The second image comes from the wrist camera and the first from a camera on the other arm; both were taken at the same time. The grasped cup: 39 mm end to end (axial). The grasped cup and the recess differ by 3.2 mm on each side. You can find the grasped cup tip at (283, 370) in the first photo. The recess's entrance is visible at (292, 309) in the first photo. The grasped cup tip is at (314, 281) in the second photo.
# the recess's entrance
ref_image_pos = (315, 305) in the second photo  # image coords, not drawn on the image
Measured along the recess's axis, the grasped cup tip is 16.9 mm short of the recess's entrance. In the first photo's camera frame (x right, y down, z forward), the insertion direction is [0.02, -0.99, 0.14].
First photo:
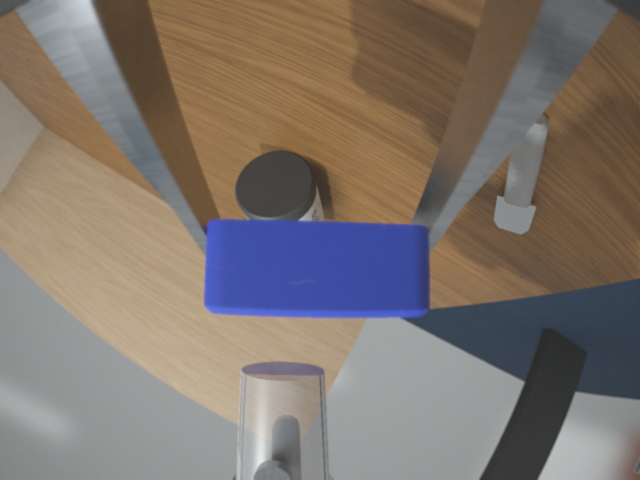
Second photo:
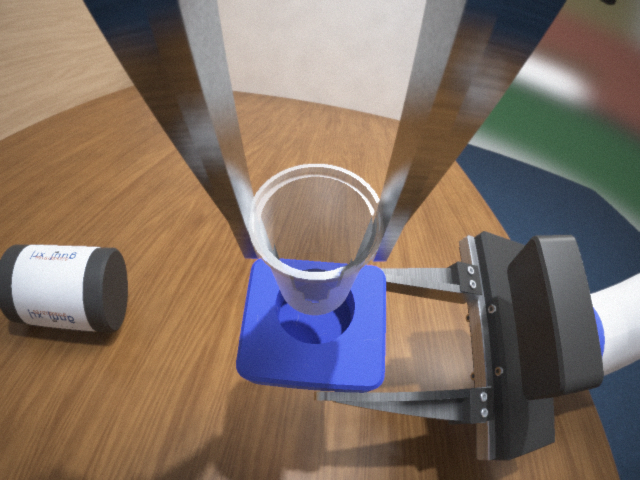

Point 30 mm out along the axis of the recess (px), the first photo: (291, 414)
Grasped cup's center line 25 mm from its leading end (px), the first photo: (282, 450)
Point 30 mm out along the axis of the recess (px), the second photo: (316, 272)
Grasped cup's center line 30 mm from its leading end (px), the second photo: (316, 234)
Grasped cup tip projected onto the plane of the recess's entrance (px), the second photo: (314, 298)
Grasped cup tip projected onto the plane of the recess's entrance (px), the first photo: (283, 309)
